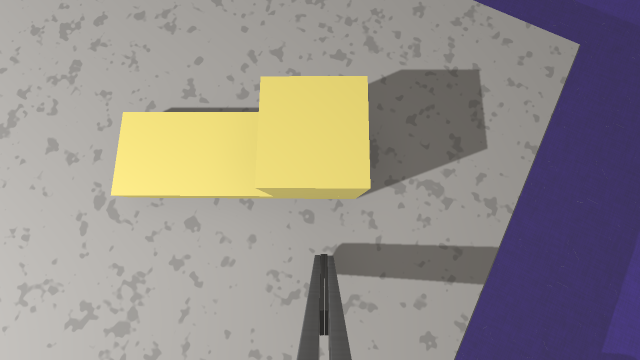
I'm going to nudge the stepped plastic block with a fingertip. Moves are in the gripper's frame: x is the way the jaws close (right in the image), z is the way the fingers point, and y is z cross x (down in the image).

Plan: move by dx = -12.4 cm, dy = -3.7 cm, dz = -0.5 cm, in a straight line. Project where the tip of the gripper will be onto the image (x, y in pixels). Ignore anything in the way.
(79, 211)

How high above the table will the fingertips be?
2.9 cm

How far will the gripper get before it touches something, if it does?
All the way

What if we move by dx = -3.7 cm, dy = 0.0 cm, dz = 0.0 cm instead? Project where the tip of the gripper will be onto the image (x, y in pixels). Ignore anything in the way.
(259, 264)
